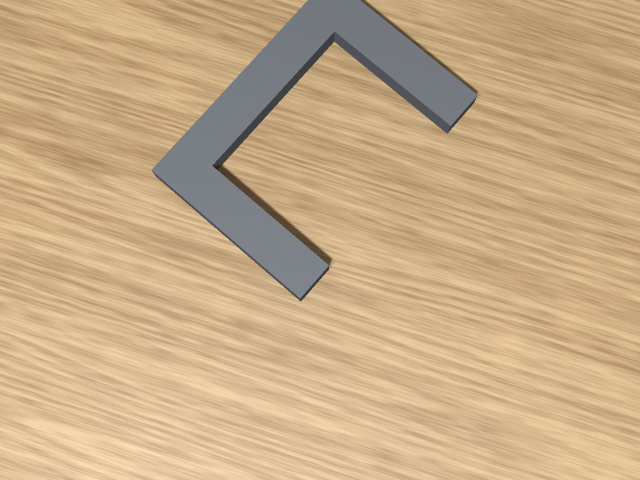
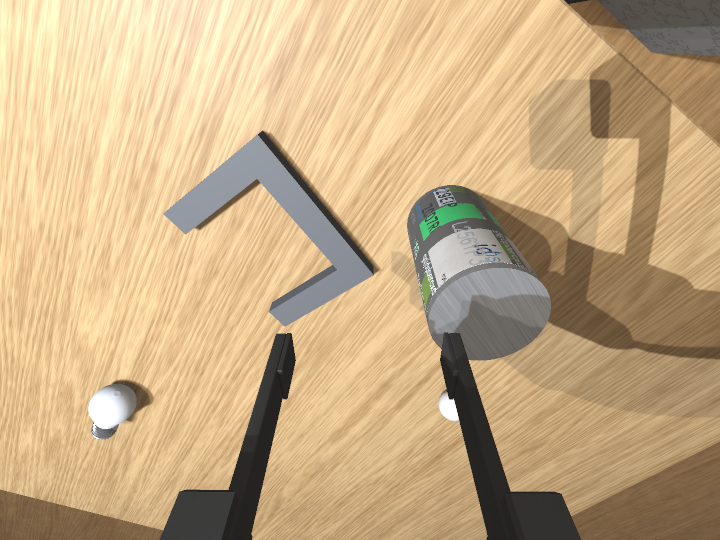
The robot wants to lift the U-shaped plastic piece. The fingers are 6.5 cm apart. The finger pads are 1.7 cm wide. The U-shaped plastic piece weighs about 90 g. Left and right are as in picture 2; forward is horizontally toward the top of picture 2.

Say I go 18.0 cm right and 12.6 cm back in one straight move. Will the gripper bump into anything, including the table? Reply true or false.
false
